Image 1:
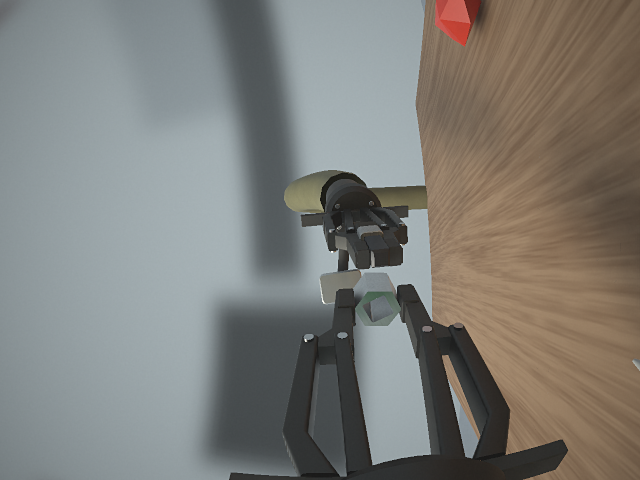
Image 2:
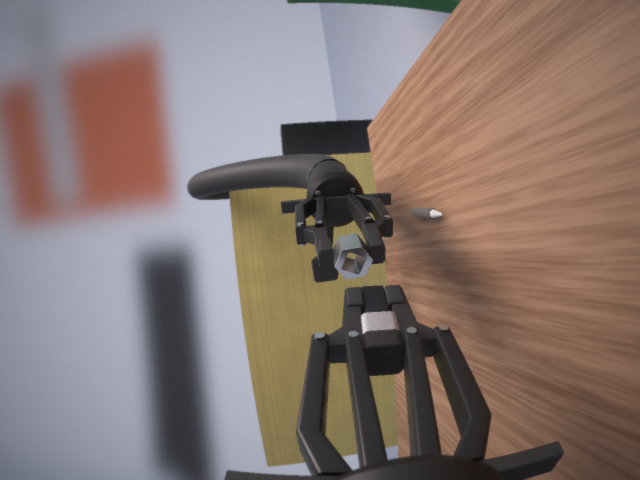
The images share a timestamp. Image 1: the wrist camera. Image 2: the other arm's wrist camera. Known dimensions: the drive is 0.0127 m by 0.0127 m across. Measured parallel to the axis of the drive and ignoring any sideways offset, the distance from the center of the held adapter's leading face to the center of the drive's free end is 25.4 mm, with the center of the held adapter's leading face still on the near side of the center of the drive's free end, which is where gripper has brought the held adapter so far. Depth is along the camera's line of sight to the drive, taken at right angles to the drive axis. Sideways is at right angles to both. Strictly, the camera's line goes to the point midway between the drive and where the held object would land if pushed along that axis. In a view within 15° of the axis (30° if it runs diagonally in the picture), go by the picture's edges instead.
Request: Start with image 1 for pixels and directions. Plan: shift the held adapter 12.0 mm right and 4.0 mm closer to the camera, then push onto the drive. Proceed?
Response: No. Swing the held adapter's tail end 5.7° right, pivoting on its leading end. Twist it 24.7° clockwise, as seen from its tail end. Then make that move, and slide it straight on.
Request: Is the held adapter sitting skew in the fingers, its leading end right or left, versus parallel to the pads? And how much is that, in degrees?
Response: 0.0°
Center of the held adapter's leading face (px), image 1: (374, 289)
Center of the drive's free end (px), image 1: (381, 259)
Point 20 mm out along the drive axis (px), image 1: (387, 271)
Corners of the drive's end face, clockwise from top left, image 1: (373, 252), (388, 250), (389, 265), (373, 267)
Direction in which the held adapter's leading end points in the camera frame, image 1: [0.06, -0.36, 0.93]
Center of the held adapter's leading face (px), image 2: (353, 263)
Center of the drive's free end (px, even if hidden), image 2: (372, 293)
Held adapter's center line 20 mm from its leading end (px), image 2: (350, 250)
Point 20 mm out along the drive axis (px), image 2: (369, 278)
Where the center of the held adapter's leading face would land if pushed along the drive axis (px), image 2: (355, 282)
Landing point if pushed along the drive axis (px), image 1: (367, 272)
